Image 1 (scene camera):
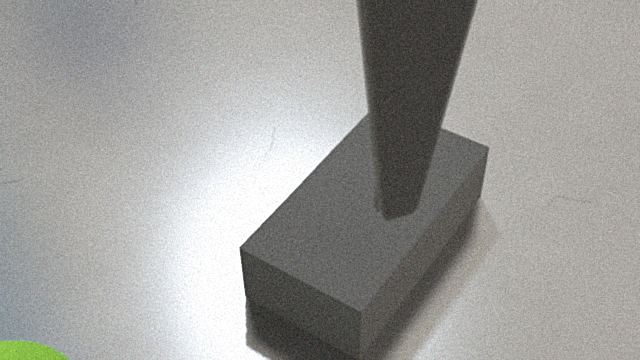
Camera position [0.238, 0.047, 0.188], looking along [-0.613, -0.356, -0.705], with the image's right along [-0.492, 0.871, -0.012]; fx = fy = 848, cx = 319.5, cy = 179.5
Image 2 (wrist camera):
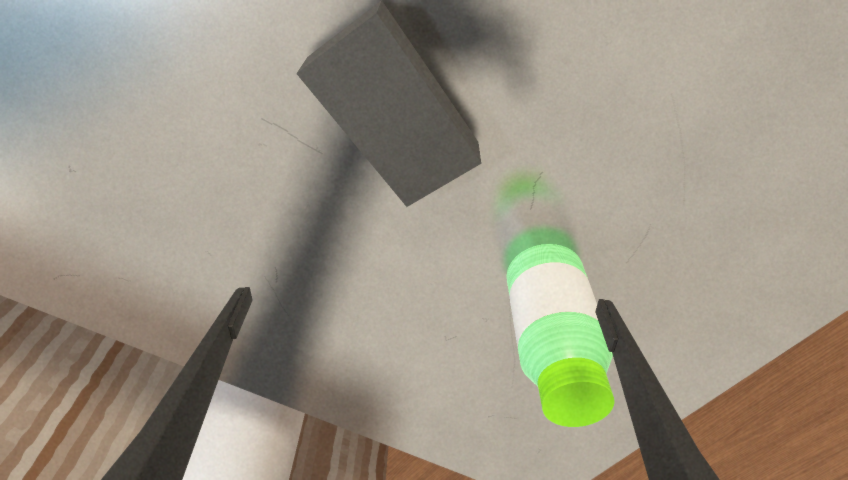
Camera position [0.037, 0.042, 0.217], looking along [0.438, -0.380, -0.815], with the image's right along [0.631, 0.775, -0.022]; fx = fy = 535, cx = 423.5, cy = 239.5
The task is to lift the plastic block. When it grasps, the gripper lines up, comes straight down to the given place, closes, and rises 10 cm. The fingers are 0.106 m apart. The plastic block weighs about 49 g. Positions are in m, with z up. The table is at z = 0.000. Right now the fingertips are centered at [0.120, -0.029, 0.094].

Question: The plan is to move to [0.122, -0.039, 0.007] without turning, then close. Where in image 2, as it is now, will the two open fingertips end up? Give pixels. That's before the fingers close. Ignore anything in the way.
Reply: [296, 178] and [533, 185]

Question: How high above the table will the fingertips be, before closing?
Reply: 0.007 m

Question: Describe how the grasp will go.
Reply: It slips out as the fingers close.

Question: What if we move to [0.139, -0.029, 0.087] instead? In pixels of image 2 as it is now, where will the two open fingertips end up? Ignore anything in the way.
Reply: [299, 313] and [619, 324]

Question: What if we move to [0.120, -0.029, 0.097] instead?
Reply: [248, 300] and [599, 312]

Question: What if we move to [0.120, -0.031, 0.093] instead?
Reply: [249, 293] and [591, 304]

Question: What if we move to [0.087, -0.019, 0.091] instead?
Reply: [187, 198] and [568, 211]

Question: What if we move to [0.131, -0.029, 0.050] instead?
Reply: [306, 235] and [583, 244]

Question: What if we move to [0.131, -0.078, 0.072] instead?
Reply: [205, 331] and [481, 341]

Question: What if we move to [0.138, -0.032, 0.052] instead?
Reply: [313, 252] and [588, 262]

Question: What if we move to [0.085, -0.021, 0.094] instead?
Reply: [172, 201] and [562, 214]
